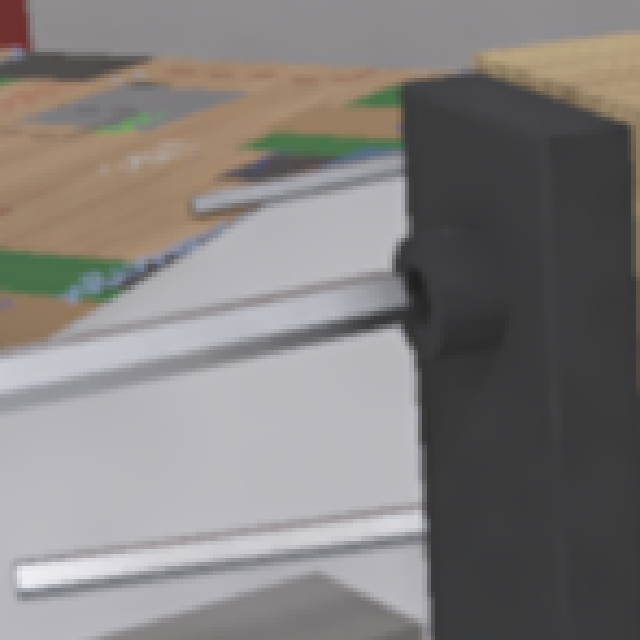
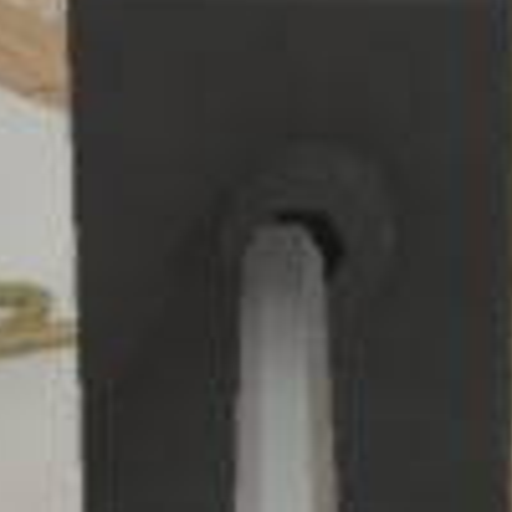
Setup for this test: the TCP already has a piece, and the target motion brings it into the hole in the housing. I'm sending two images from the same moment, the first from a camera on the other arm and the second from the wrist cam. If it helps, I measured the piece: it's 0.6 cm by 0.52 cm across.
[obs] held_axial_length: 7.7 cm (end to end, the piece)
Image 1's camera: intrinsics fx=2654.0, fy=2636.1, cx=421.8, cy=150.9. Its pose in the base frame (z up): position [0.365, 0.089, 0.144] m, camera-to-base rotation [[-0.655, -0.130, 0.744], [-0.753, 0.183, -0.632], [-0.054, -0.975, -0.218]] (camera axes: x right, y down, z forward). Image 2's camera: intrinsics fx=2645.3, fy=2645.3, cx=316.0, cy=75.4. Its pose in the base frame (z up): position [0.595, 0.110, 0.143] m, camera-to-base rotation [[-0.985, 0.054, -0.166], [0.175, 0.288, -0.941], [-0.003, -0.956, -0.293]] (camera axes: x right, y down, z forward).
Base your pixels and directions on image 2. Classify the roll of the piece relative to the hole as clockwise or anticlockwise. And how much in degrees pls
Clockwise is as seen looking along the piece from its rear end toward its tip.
0°
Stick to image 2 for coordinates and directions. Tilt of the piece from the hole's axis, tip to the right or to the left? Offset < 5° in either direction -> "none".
Left
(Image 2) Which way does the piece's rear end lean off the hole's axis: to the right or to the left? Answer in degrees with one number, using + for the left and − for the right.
-8
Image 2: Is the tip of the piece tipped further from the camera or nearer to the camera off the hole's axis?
Further
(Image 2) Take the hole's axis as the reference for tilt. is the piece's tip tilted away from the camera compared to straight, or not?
yes
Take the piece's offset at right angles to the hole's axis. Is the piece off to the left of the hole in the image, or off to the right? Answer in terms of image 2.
It's off to the left.
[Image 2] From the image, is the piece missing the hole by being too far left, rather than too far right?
Yes
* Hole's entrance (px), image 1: (416, 299)
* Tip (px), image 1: (395, 297)
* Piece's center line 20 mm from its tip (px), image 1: (220, 334)
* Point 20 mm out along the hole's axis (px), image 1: (230, 330)
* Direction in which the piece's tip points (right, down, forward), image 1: [0.85, -0.16, 0.51]
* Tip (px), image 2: (282, 255)
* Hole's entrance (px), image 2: (302, 250)
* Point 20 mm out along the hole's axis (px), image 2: (264, 352)
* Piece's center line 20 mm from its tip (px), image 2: (284, 358)
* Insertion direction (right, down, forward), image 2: [0.13, -0.29, 0.95]
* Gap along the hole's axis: 1.7 mm
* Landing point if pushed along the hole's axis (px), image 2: (285, 247)
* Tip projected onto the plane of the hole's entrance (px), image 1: (411, 294)
